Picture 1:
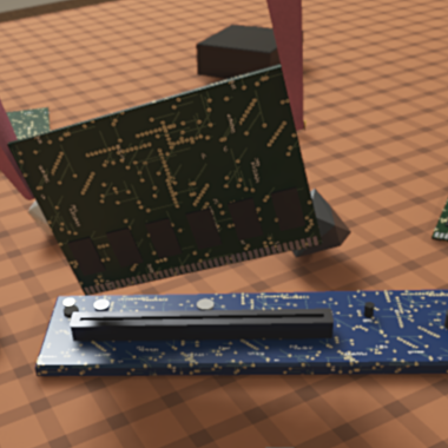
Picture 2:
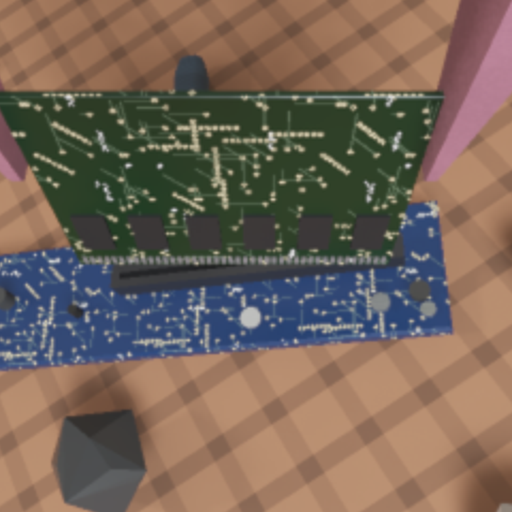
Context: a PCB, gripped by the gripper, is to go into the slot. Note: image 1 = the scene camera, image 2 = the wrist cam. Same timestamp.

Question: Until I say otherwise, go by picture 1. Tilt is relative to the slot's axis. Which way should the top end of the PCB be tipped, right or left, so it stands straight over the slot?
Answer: It should be tipped right.
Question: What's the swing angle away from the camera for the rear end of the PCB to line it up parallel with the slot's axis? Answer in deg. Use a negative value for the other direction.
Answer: 5
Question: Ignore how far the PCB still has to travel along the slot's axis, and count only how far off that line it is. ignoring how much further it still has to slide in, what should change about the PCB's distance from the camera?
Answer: make it closer
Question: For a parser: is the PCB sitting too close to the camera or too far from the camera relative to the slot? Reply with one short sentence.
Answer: It is too far from the camera.
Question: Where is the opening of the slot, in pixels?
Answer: x=199, y=317
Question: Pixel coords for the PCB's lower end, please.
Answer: x=199, y=270
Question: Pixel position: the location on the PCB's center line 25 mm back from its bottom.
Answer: x=177, y=213
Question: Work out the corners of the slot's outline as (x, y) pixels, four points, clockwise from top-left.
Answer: x=83, y=317, x=319, y=313, x=320, y=317, x=82, y=320
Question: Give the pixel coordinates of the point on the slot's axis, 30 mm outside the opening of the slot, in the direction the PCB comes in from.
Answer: x=195, y=245
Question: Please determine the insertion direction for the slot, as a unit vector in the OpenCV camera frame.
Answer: [0.08, 0.82, 0.57]
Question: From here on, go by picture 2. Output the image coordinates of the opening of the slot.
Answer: x=249, y=261
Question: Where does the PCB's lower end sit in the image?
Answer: x=234, y=262
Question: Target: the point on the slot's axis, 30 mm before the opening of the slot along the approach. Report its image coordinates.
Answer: x=219, y=215
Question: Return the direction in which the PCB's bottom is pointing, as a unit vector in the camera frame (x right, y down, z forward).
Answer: [0.00, 0.45, 0.89]
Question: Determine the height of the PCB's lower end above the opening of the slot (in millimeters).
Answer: 15.3
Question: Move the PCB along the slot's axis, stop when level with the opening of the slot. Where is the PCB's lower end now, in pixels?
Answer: x=248, y=282
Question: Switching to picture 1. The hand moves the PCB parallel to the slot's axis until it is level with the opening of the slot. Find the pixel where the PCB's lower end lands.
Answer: x=200, y=305
